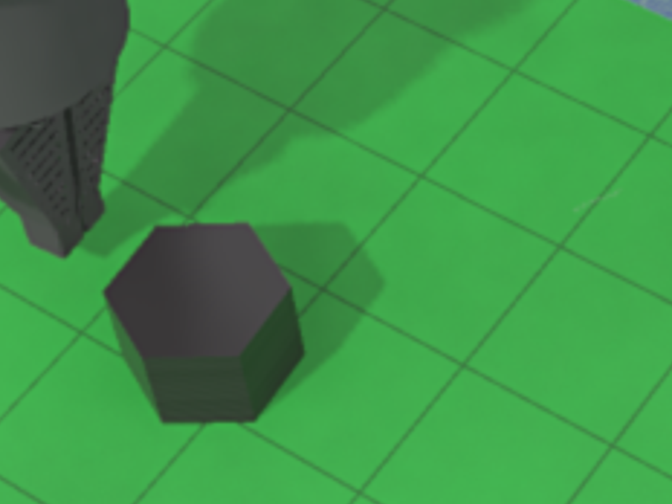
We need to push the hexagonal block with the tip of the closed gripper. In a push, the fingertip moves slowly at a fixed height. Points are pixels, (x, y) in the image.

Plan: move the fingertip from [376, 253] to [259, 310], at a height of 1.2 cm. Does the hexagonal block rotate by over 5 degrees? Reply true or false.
false
